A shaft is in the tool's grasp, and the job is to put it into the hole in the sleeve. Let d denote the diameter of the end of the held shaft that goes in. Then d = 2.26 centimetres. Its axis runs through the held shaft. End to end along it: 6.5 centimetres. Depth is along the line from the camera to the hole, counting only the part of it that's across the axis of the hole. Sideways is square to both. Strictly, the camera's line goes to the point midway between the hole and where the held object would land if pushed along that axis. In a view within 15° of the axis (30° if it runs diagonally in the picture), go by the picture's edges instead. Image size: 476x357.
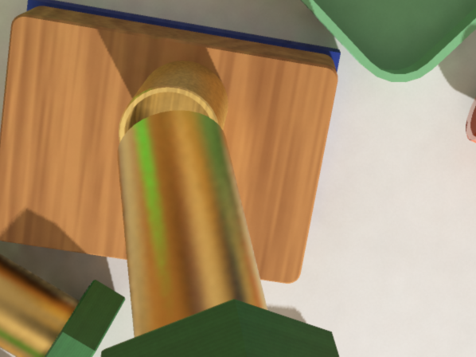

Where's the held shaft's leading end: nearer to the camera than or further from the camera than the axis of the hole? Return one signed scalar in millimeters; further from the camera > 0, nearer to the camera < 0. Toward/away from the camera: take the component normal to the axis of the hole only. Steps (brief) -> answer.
Leading end at (171, 144), hole at (169, 135)
Gap along the axis ≈ 36.3 mm
Pushed straight in, it lands at (191, 99)
Its miss has a component of 41.0 px nearer to the camera
Scale that way ≈ 3.76 px/mm
Offset = 41.0 / 3.76 = 10.9 mm
So: -10.9
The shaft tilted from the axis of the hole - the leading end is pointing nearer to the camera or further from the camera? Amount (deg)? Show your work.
Leading end at (171, 144)
30 mm back along its center line: (191, 258)
If it were straight, that would be at (148, 198)
The difference has a component of 49.0 px further from the camera
At about 5.27 px/mm, that's 49.0 / 5.27 = 9.3 mm
Its back end leans asin(9.3 / 30) = 18° that way, so its leading end points nearer to the camera
So: nearer, 18 degrees
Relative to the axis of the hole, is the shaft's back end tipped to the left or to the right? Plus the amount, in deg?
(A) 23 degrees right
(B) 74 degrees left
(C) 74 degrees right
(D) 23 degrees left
A
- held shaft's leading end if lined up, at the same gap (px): (145, 186)
